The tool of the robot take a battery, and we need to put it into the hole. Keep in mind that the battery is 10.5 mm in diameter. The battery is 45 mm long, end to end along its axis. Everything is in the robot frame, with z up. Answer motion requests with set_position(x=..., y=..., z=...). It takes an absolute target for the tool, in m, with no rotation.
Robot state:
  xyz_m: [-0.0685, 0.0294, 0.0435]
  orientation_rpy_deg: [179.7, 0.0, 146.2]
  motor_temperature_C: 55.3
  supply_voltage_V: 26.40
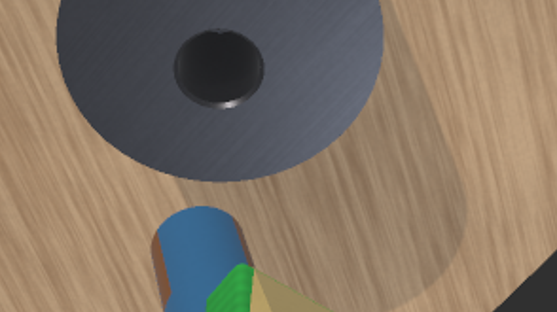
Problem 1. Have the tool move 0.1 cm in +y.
set_position(x=-0.0685, y=0.0304, z=0.0435)
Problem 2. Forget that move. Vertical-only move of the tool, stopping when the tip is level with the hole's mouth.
set_position(x=-0.0685, y=0.0294, z=0.0089)
